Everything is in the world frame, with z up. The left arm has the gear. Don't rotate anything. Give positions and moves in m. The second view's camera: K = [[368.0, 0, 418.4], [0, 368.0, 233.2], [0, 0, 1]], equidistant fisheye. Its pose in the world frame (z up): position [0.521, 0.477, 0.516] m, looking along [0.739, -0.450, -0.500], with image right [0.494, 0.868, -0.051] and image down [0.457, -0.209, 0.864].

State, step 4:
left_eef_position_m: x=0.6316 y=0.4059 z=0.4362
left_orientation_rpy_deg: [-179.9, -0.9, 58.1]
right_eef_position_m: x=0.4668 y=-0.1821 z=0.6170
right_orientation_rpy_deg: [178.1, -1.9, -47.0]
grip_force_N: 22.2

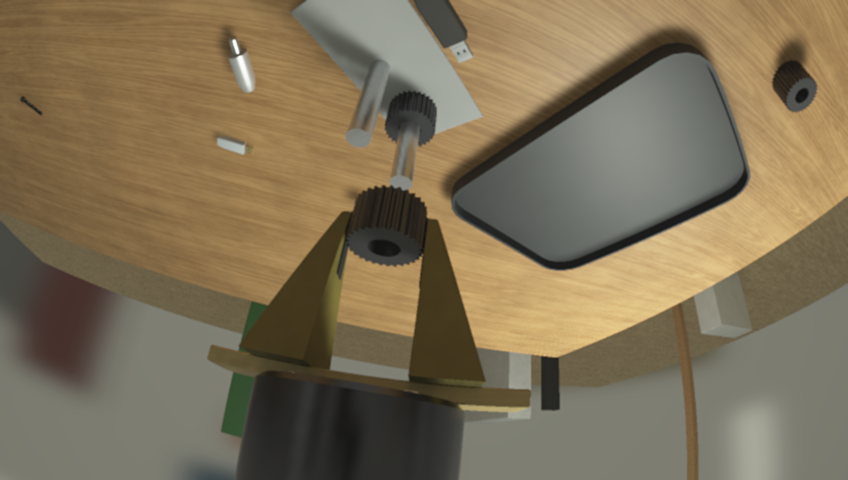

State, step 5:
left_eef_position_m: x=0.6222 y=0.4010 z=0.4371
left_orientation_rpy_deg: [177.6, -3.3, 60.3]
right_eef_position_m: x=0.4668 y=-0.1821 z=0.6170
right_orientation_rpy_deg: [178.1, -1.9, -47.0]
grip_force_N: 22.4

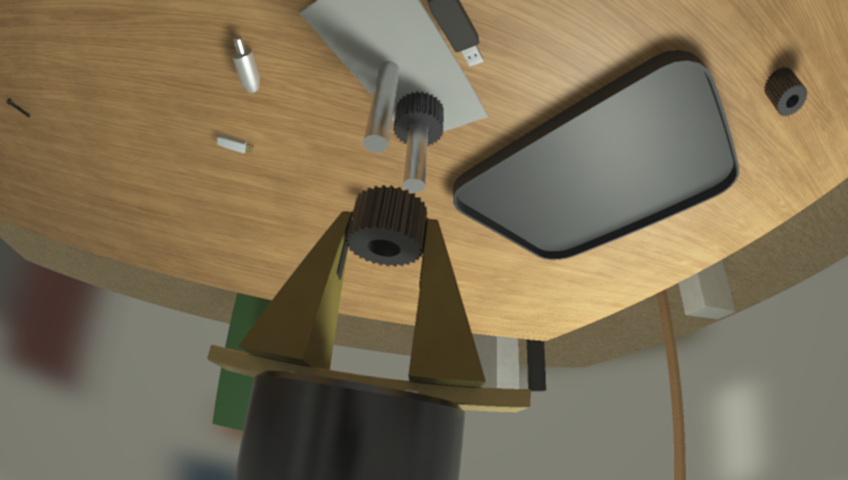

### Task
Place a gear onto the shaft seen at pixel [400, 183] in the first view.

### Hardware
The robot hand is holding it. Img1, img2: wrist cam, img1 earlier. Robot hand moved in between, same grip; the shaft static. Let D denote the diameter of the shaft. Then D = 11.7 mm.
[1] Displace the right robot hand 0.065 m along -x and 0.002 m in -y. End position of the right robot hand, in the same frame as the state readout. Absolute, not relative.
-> x=0.4018 y=-0.1841 z=0.6170
